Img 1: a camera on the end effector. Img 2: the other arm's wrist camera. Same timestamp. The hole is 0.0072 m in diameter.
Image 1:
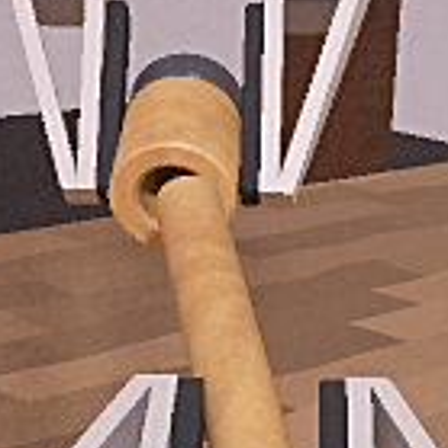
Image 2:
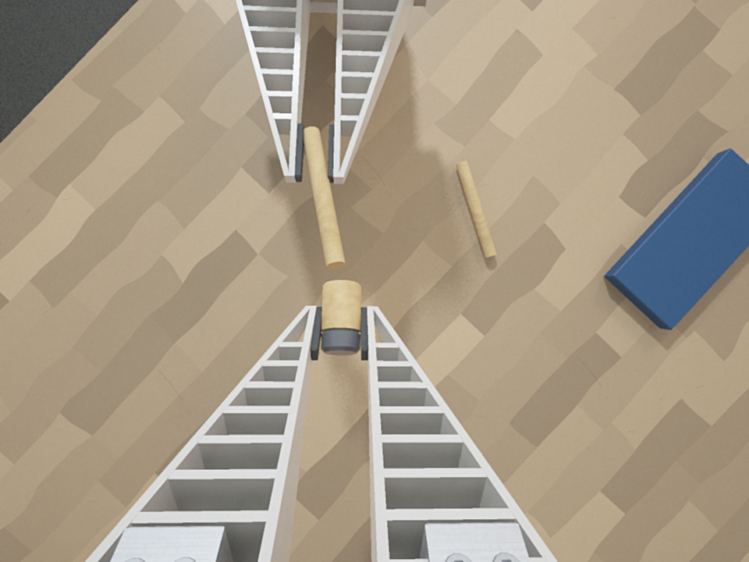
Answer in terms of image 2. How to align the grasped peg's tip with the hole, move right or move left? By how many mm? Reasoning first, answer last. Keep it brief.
Tip at (335, 265), hole at (342, 285)
Gap along the axis ≈ 6.6 mm
Pushed straight in, it lands at (335, 282)
Its miss has a component of 6.8 px left
Scale that way ≈ 2.84 px/mm
Offset = 6.8 / 2.84 = 2.4 mm
Answer: Right, 2.4 mm
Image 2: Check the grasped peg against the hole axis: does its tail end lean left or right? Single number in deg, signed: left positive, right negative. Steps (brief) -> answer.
Tip at (335, 265)
50 mm back along its center line: (313, 147)
If it were straight, that would be at (339, 144)
The difference has a component of 25.4 px left
At about 2.58 px/mm, that's 25.4 / 2.58 = 9.8 mm
Its tail end leans asin(9.8 / 50) = 11° that way, so its tip points right
Answer: 11
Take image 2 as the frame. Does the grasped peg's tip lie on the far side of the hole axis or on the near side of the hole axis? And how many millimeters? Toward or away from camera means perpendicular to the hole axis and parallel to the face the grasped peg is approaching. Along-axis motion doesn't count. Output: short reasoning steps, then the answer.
Image 2: tip at (335, 265), hole at (342, 285)
Image 1: tip at (188, 204), hole at (171, 199)
Let g be the gap along the axis, d the offset away from image 2's camera, and s the offset to the right in image 2
s ≈ -2.4 mm
In image 2 it looks 7.2 mm out along the axis: 0.95 g - 0.3 d = 7.2
In image 1 it looks 0.2 mm out along the axis: 0.5 g + 0.85 d + 0.18 s = 0.2
Solving: g = 6.6 mm, d = -3.1 mm
Answer: Near side, 3.1 mm
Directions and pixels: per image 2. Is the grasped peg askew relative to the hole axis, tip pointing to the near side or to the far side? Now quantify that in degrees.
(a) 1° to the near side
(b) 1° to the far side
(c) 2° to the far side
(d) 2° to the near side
d
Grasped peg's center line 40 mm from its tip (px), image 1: (248, 438)
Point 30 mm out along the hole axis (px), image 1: (145, 355)
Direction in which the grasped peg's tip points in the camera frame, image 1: [-0.23, -0.53, 0.82]
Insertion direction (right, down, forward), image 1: [-0.04, -0.52, 0.86]
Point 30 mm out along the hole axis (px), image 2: (343, 210)
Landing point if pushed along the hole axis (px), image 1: (192, 174)
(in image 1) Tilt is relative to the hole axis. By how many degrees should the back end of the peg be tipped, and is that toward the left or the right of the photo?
11°, toward the left.
